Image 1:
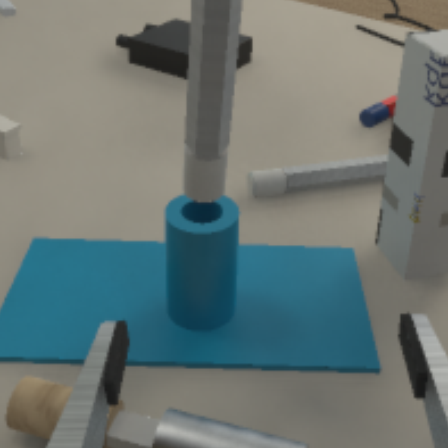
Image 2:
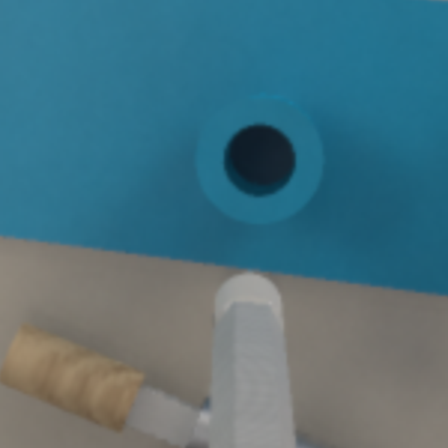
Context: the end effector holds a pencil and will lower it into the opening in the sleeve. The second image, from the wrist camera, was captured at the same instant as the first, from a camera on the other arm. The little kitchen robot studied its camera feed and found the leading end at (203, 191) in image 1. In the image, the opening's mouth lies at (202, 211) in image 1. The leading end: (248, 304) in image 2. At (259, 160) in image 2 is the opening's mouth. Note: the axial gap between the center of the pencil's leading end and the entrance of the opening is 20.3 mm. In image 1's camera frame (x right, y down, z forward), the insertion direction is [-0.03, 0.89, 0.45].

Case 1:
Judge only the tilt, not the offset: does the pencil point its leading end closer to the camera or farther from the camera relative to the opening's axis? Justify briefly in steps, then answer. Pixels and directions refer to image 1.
If it were straight, the pencil would be seen about 58° from end-on
It's seen about 50° from end-on
Its rear end leans 58 - 50 = 8° closer to the camera, so its leading end points farther from the camera
Answer: Farther
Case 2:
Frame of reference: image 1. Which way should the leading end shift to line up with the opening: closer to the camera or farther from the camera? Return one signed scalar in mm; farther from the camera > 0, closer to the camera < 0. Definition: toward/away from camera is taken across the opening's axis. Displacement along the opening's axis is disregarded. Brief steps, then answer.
Leading end at (203, 191), opening at (202, 211)
Gap along the axis ≈ 20.3 mm
Pushed straight in, it lands at (202, 257)
Its miss has a component of 46.6 px closer to the camera
Scale that way ≈ 2.18 px/mm
Offset = 46.6 / 2.18 = 21.4 mm
Answer: 21.4
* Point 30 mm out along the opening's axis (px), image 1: (202, 117)
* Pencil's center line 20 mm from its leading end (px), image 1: (208, 124)
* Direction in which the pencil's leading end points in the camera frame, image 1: [-0.09, 0.82, 0.56]
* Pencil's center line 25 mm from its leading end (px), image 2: (249, 353)
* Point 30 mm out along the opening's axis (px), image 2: (255, 170)
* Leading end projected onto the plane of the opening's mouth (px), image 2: (251, 286)
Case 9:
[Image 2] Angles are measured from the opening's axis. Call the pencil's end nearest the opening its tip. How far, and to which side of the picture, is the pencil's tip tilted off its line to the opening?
2° to the left
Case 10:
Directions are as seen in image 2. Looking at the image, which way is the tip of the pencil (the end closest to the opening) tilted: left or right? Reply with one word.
left
